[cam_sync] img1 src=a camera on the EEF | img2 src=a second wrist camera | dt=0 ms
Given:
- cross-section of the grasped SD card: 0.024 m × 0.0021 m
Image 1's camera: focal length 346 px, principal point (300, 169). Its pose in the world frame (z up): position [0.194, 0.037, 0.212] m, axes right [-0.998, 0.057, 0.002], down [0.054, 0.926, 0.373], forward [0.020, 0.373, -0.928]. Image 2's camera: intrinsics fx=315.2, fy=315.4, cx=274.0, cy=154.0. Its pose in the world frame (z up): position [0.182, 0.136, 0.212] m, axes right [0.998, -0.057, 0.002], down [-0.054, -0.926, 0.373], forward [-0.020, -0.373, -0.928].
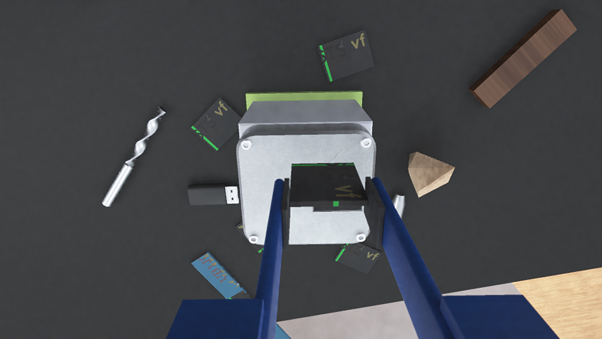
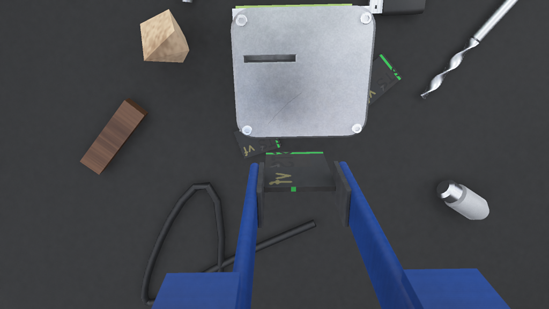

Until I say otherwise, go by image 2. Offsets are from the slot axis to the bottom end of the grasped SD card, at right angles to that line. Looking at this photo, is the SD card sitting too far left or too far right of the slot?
It's sitting too far right.

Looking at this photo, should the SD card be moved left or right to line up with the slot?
It should be moved left.

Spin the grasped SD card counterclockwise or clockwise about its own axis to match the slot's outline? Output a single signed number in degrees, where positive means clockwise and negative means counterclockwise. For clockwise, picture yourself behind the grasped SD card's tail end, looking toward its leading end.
0

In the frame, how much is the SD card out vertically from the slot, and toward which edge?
36.0 mm, toward the bottom edge

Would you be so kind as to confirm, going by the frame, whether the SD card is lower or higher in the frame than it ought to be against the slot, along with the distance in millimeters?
Lower, 36.0 mm

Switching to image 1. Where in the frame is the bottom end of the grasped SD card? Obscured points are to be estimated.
(322, 165)

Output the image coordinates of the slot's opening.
(337, 208)

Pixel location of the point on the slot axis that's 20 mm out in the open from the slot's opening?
(342, 228)

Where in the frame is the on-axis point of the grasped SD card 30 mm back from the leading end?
(328, 200)

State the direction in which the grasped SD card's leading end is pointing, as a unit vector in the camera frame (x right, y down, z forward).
[0.00, -0.37, 0.93]

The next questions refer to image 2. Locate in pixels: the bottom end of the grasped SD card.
(294, 153)

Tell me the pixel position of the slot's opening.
(269, 59)

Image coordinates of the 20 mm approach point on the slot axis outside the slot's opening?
(269, 63)

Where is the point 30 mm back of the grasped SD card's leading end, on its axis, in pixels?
(299, 186)

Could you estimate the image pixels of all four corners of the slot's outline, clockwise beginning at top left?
(243, 56), (295, 55), (295, 61), (243, 62)

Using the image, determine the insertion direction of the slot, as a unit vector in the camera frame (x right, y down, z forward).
[0.00, -0.37, 0.93]

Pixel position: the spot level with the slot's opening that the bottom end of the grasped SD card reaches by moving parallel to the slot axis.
(290, 130)

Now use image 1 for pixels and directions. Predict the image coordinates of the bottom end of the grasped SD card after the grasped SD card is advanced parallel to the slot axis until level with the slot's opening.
(318, 140)

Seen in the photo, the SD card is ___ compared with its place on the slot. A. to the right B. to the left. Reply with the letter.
B

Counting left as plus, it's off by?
3.0 mm
